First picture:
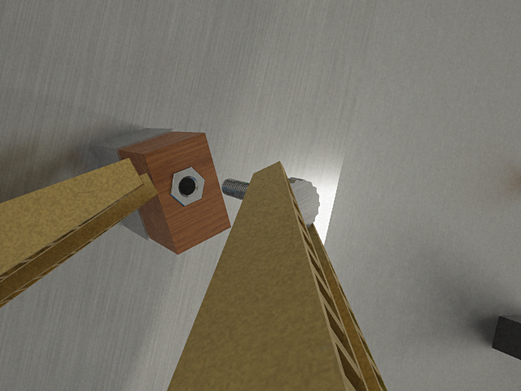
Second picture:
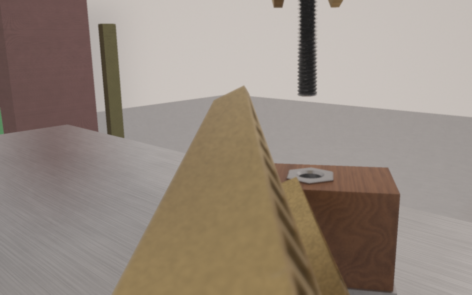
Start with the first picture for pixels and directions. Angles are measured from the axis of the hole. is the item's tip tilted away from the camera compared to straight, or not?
yes
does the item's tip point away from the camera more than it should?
yes
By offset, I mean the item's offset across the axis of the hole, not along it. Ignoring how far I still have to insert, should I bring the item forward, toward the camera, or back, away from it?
I should bring it forward.
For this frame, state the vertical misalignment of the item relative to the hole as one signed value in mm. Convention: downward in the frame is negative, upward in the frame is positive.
+5 mm
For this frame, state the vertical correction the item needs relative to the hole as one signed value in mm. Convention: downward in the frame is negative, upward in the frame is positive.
-5 mm
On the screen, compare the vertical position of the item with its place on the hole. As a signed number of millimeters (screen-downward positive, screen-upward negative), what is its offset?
-5 mm
